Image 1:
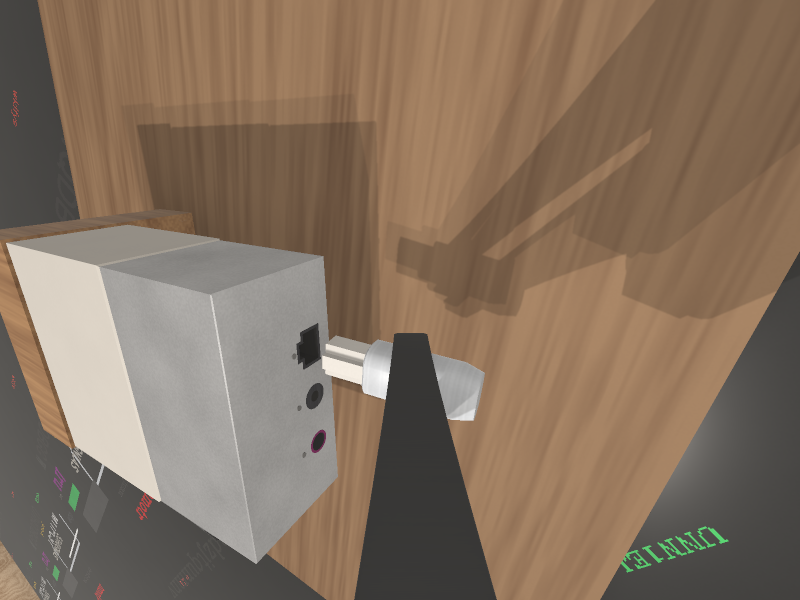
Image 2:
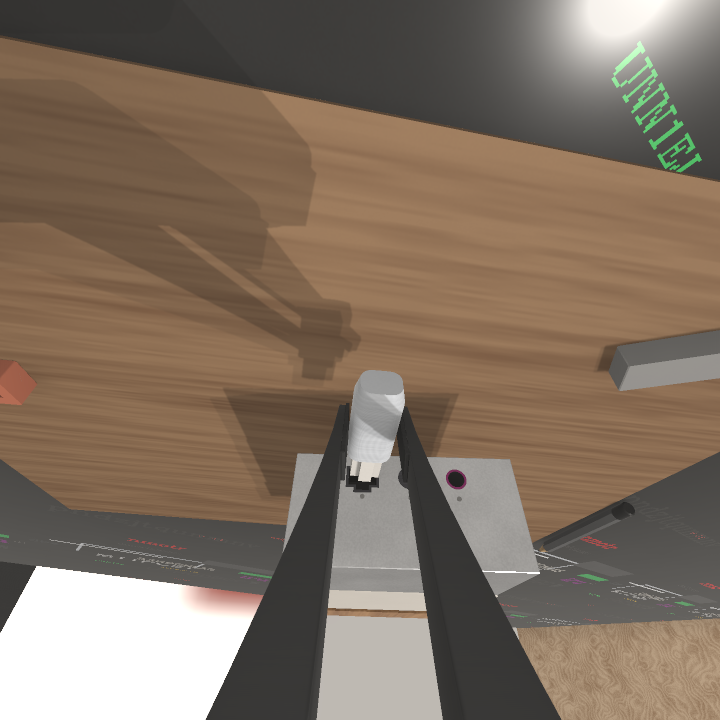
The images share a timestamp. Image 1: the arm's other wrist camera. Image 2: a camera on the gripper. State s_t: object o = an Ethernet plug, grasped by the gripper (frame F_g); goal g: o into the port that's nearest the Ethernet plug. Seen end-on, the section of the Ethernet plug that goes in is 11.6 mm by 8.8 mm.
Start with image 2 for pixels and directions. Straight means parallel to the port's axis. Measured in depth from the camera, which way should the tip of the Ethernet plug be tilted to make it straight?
Away from the camera

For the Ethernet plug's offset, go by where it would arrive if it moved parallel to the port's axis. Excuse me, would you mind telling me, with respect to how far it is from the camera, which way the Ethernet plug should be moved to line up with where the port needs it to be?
Farther from the camera

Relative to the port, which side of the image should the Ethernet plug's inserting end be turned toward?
Right
